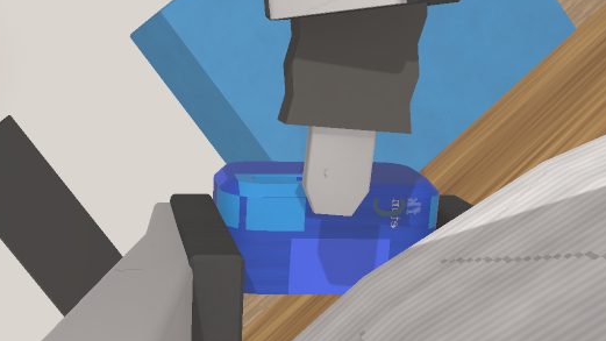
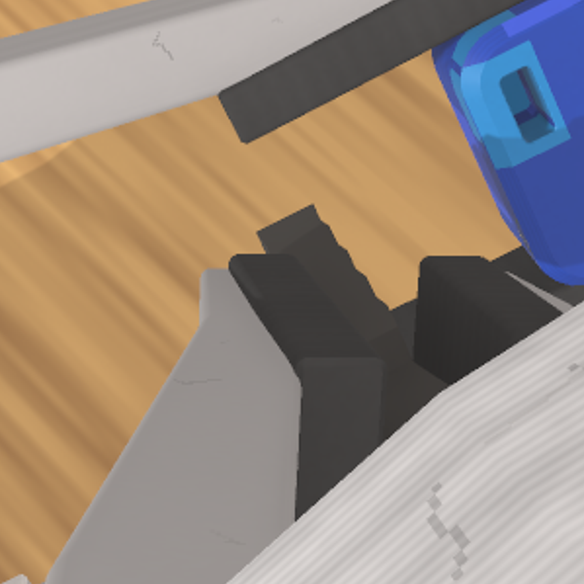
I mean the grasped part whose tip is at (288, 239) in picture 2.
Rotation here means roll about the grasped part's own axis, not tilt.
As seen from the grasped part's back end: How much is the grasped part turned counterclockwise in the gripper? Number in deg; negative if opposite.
28

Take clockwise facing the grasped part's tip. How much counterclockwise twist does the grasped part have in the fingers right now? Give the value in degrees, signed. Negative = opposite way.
-28

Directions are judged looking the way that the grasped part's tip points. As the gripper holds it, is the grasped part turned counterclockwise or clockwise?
Counterclockwise

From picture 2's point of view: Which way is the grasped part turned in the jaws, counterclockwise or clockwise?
Counterclockwise
